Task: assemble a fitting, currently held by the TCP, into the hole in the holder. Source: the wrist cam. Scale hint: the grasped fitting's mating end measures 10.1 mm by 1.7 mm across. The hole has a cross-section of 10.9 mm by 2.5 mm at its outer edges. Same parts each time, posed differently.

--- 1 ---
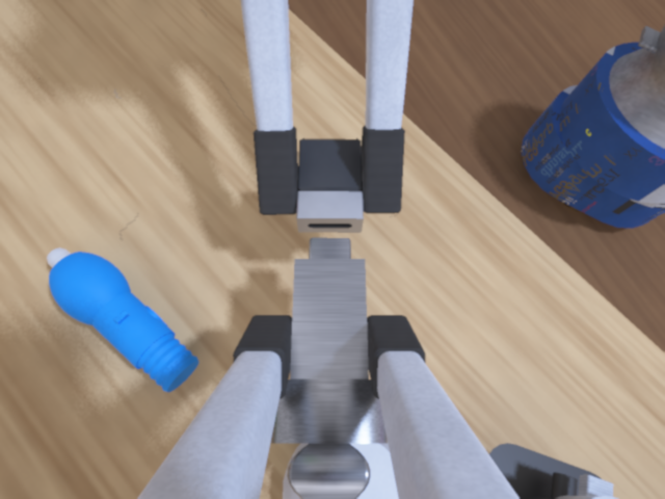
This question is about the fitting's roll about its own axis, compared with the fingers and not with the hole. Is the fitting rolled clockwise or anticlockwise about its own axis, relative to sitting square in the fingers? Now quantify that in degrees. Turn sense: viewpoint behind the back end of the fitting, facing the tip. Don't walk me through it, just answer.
0.0°
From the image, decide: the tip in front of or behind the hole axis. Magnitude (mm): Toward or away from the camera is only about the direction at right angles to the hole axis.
0.0 mm
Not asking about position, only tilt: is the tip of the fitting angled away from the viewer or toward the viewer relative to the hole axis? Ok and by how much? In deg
0.0°
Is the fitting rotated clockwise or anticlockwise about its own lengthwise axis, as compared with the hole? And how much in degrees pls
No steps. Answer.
0.0°
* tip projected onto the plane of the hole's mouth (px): [330, 225]

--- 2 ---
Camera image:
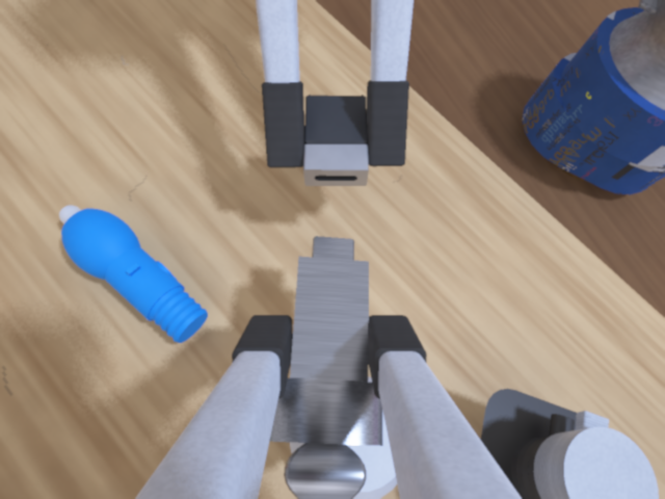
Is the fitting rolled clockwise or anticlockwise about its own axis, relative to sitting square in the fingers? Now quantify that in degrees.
clockwise, 5.2°
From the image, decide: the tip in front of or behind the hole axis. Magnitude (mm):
behind, 1.3 mm
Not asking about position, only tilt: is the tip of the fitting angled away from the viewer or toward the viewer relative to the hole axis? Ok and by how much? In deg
away, 0.1°
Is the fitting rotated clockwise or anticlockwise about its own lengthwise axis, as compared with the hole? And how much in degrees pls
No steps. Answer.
clockwise, 5.2°
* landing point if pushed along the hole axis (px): [333, 181]

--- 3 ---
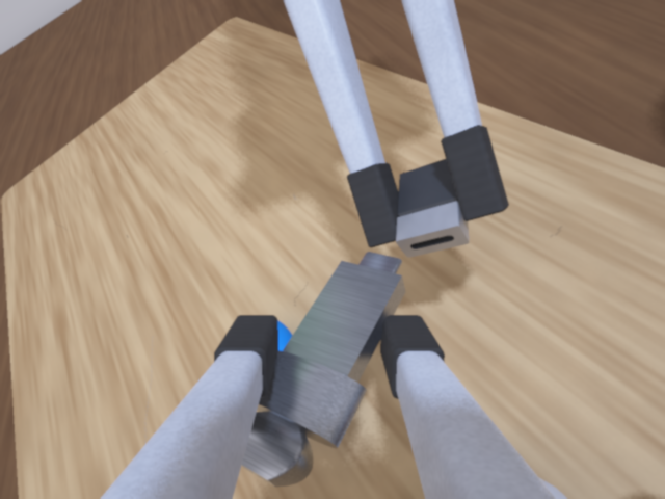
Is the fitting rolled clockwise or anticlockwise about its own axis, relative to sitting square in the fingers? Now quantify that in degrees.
anticlockwise, 17.0°
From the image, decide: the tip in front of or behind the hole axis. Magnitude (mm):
behind, 3.7 mm
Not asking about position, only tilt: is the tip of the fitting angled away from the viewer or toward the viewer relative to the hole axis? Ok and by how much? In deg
away, 4.1°
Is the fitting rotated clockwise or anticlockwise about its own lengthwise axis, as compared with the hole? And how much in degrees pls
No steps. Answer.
clockwise, 15.4°
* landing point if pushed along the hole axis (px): [384, 249]

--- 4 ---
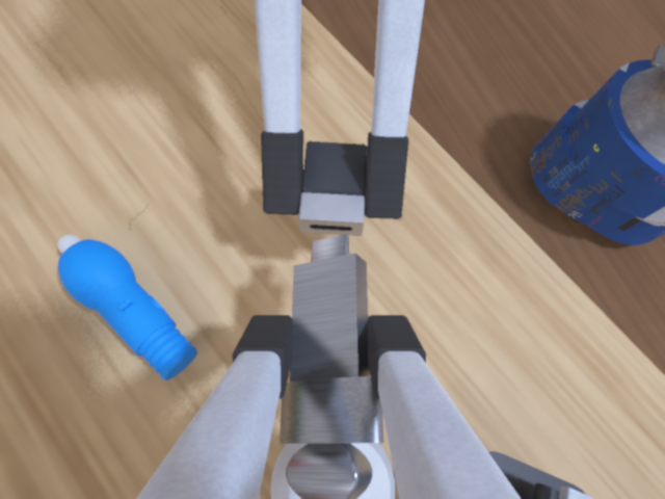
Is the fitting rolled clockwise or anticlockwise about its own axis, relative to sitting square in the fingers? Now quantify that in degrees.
anticlockwise, 28.0°
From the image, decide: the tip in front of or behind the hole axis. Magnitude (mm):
in front, 2.4 mm
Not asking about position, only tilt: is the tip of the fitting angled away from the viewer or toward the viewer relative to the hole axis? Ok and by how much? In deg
away, 0.4°
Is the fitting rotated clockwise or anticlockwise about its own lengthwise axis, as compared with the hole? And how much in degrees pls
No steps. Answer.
anticlockwise, 28.0°
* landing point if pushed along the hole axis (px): [330, 223]

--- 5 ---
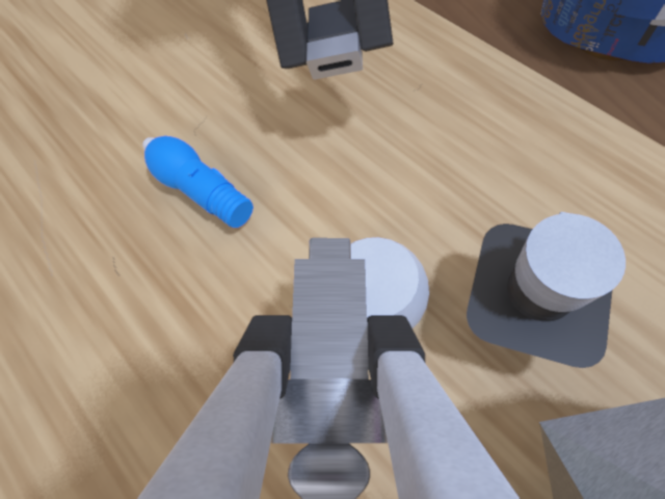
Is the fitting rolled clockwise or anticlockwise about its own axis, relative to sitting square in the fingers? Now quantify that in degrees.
0.0°
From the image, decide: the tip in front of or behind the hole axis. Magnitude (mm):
in front, 3.5 mm
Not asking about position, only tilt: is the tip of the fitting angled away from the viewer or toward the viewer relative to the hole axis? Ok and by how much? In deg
toward, 0.4°
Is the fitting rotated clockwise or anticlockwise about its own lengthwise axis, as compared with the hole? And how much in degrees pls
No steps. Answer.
clockwise, 14.7°
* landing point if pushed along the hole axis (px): [331, 56]

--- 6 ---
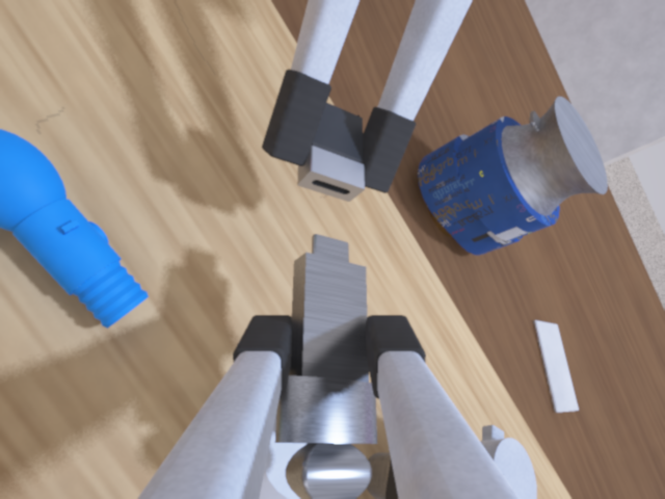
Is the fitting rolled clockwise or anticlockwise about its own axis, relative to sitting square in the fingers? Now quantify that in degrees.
clockwise, 30.8°
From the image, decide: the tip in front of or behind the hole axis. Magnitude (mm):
behind, 0.2 mm
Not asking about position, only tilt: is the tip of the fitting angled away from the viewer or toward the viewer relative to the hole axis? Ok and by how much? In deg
away, 0.2°
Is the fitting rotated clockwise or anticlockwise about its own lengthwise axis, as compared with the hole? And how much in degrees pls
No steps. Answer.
0.0°
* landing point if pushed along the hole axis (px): [330, 187]

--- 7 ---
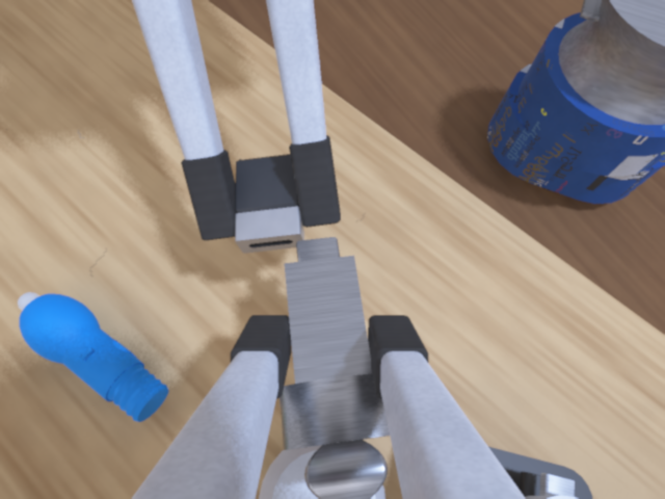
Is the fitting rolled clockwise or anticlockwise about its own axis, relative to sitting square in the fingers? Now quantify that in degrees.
0.0°
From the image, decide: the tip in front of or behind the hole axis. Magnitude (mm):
in front, 2.5 mm
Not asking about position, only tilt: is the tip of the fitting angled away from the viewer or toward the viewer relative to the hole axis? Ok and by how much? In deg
away, 0.5°
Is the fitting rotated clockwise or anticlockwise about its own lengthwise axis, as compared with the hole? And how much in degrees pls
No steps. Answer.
clockwise, 5.9°
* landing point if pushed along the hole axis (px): [316, 237]

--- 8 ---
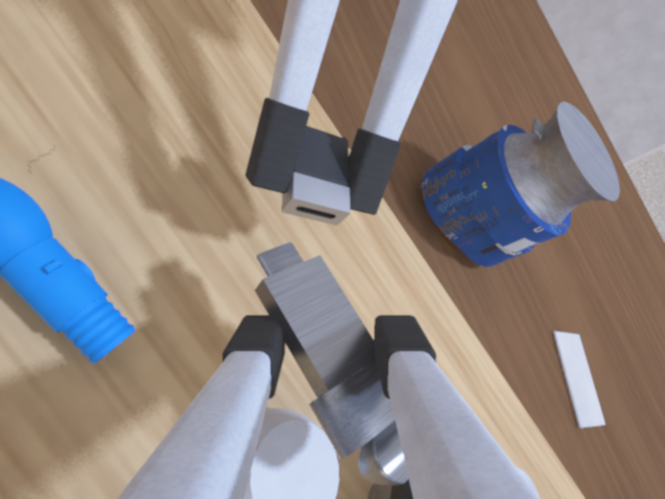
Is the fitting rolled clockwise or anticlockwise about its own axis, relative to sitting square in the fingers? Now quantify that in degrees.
clockwise, 29.6°
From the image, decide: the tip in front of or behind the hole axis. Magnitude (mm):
in front, 3.2 mm
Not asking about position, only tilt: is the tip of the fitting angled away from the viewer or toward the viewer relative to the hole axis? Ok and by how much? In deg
toward, 7.0°
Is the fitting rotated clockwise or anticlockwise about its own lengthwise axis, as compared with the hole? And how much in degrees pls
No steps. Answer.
anticlockwise, 0.1°
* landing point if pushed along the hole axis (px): [276, 204]
